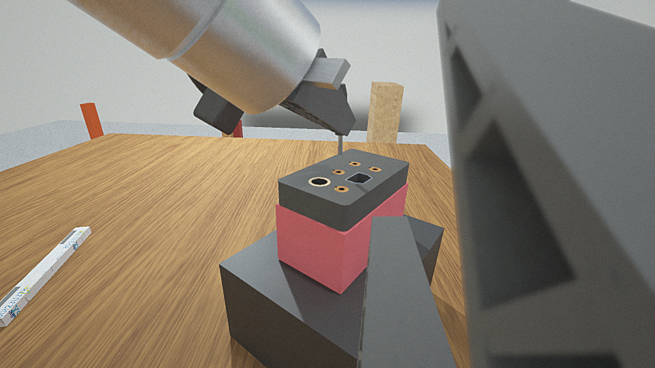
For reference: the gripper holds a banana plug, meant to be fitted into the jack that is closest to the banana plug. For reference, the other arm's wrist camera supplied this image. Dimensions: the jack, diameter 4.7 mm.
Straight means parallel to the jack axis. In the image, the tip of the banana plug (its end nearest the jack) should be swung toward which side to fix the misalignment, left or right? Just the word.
left
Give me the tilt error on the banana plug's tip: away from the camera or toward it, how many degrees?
Away from the camera, 7°
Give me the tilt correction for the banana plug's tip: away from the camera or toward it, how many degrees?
Toward the camera, 7°
